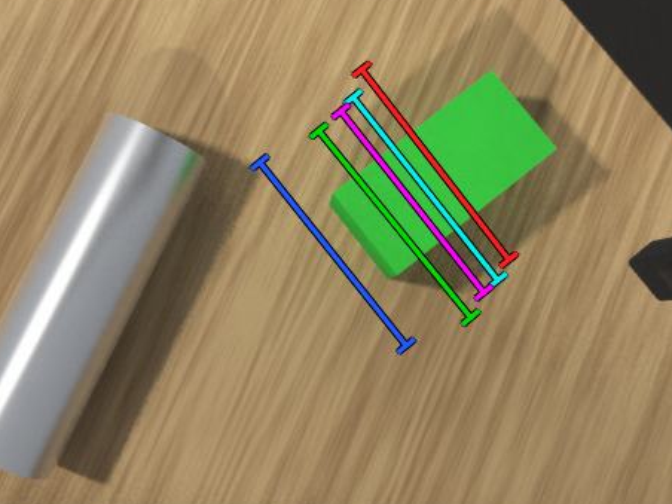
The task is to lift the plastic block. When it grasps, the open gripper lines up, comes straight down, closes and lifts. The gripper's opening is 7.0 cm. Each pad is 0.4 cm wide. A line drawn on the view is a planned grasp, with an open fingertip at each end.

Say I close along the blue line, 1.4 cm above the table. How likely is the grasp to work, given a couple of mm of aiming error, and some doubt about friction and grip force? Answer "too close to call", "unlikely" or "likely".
unlikely
